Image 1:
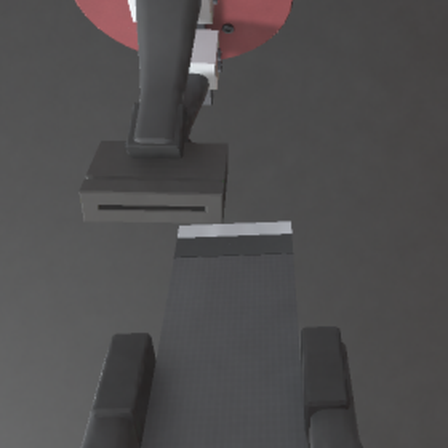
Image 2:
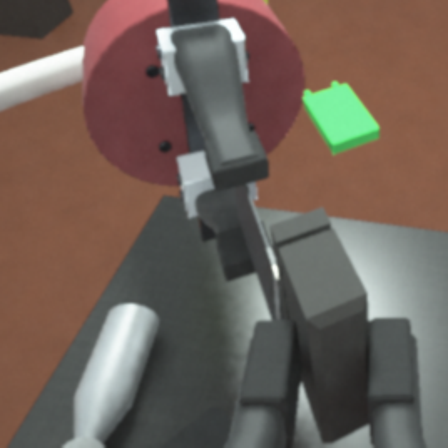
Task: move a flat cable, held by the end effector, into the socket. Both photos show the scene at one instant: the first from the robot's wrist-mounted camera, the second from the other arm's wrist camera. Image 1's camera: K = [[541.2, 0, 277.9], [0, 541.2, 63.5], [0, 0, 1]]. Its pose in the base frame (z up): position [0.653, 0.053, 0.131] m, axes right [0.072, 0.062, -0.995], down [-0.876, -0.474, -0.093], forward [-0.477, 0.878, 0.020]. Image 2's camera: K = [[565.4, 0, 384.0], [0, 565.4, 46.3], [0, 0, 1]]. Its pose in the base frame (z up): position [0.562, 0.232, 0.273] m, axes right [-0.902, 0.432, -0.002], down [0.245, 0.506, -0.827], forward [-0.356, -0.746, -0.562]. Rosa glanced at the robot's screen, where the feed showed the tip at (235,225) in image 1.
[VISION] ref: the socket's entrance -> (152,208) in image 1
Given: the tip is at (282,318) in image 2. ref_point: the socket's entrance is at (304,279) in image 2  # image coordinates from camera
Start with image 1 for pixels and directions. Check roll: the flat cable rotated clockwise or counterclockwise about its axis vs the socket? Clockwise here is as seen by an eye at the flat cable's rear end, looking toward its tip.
Counterclockwise
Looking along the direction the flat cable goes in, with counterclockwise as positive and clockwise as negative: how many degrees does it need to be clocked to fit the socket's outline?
-4°
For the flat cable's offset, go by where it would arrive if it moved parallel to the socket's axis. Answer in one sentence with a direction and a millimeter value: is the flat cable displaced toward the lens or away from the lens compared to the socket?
It is displaced 7.6 mm toward the lens.
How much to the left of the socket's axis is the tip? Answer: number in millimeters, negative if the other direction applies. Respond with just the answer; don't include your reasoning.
-21.9
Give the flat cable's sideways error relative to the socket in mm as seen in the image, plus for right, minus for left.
+21.9 mm
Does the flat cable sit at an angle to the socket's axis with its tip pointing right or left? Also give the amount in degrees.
0 degrees
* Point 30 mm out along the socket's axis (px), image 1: (128,305)
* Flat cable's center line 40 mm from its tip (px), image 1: (226,384)
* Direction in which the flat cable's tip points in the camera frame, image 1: [-0.03, -0.49, 0.87]
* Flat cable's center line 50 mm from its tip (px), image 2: (237,189)
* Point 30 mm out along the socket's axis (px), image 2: (266,190)
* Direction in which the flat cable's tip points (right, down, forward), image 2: [0.42, 0.43, -0.80]
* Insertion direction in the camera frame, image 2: [0.43, 0.43, -0.79]
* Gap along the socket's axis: 9.8 mm
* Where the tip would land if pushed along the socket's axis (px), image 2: (294,353)
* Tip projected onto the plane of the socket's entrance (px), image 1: (237,198)
